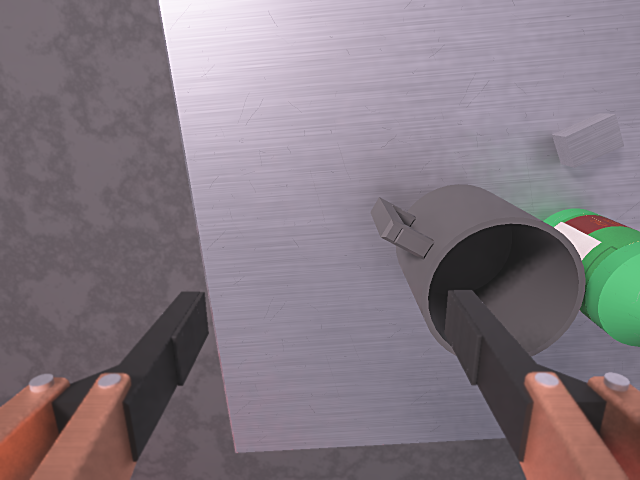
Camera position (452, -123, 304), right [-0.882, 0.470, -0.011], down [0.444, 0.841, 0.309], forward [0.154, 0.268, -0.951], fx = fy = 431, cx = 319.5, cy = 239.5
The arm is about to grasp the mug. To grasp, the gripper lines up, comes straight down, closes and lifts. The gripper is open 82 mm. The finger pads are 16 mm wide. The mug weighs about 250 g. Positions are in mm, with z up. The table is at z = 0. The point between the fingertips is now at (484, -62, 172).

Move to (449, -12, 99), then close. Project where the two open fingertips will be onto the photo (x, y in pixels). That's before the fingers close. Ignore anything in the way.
(352, 296) and (509, 295)

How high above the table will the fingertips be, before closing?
99 mm

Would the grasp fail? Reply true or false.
true
